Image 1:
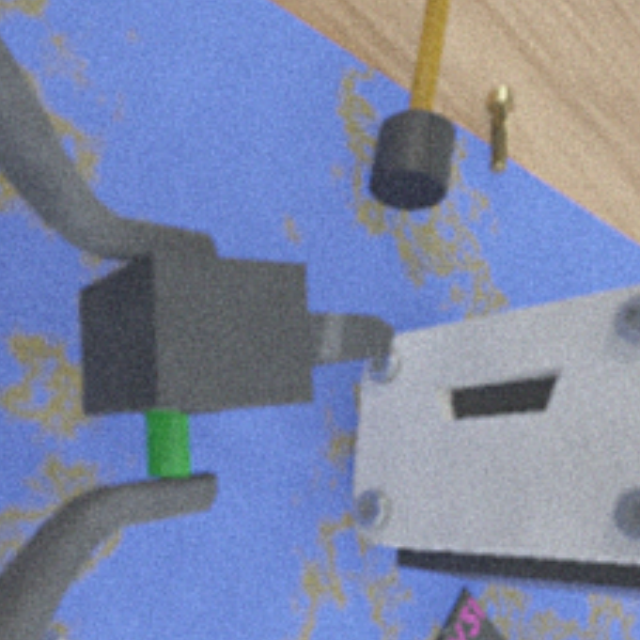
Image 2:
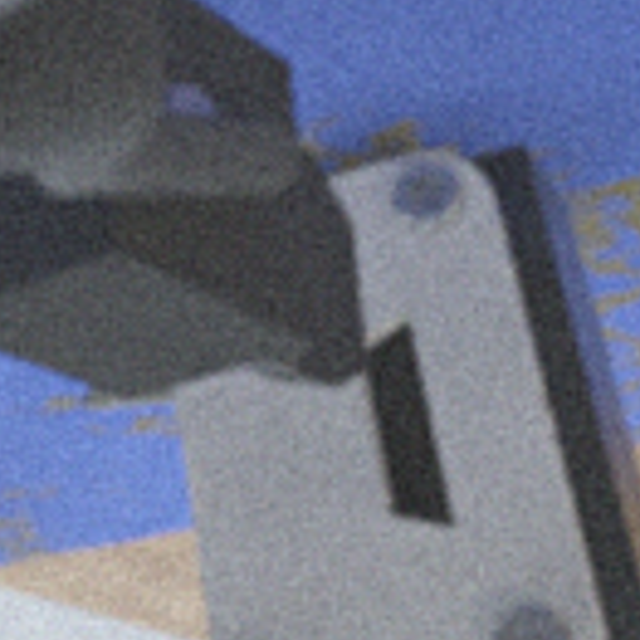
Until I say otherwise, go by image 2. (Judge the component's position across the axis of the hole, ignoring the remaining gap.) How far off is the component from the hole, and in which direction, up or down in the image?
6.4 mm up
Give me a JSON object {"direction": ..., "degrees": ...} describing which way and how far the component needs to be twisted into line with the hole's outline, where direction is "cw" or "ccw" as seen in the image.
{"direction": "ccw", "degrees": 3}
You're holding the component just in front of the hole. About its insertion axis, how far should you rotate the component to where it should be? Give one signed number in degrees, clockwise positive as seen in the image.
-3°
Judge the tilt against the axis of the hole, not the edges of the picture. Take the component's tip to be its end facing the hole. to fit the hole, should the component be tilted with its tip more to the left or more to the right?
left
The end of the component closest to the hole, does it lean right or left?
It leans right.
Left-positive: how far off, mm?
-2.2 mm
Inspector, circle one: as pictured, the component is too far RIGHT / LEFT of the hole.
Right
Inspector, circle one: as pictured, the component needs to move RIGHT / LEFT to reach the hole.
Left
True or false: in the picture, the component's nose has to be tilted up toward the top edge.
True
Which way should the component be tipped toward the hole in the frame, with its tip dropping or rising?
rising
